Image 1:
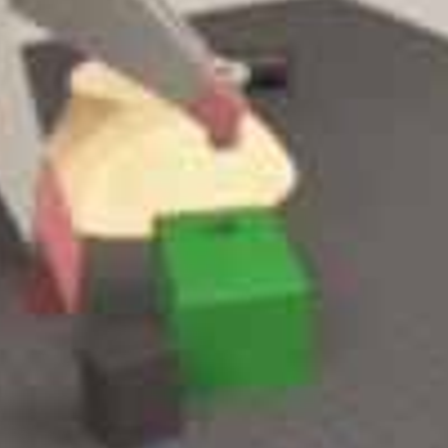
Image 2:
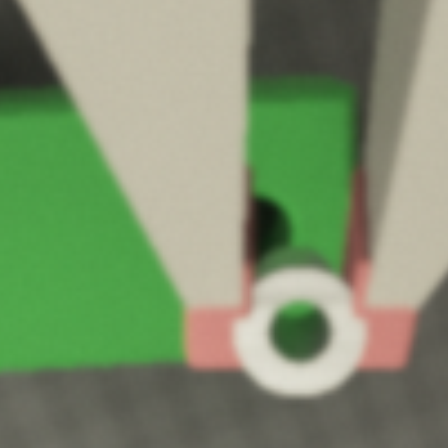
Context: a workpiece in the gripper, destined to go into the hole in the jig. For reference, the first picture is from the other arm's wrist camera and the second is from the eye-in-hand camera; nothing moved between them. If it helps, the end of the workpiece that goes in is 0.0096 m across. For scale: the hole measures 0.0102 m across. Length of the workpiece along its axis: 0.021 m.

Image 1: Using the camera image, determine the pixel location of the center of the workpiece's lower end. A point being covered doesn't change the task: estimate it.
(223, 144)
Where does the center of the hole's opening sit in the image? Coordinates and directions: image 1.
(219, 225)
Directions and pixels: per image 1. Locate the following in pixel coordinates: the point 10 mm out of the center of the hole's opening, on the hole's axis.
(218, 192)
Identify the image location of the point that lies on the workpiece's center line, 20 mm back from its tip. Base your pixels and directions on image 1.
(223, 76)
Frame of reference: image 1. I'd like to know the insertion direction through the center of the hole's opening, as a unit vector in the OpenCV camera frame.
[0.00, 0.87, 0.48]
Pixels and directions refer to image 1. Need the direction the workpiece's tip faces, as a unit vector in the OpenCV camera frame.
[-0.04, 0.83, 0.56]
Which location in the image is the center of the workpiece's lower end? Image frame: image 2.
(294, 287)
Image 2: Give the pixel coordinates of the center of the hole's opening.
(254, 235)
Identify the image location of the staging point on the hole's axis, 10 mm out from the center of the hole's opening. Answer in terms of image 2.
(261, 248)
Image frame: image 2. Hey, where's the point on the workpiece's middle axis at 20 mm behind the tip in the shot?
(299, 329)
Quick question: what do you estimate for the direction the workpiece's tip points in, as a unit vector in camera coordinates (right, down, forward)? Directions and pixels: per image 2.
[0.02, -0.25, 0.97]
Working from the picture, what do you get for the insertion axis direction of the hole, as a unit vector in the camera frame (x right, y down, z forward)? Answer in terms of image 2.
[-0.07, -0.24, 0.97]
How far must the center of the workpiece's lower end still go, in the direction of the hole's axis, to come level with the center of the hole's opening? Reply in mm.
23 mm
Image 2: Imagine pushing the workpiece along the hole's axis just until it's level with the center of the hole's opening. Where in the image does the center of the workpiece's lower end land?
(273, 253)
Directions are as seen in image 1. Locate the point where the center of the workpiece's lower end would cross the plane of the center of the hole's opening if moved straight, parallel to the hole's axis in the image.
(227, 220)
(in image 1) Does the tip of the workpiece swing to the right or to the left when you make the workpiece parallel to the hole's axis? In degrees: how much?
right, 2°
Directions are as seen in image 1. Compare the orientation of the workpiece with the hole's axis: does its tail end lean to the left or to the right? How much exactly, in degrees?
right, 2°
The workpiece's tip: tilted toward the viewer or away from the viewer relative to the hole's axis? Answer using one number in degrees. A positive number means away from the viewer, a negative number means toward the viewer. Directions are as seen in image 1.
5
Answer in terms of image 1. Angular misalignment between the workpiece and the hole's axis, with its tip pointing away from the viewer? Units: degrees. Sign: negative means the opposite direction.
5
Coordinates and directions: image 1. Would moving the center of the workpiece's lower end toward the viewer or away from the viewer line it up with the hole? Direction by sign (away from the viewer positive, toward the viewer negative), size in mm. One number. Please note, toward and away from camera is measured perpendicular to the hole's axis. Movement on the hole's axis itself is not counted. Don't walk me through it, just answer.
-3
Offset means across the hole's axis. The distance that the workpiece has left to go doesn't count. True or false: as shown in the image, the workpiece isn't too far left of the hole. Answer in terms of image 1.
True
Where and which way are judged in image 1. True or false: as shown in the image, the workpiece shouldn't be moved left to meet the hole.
False
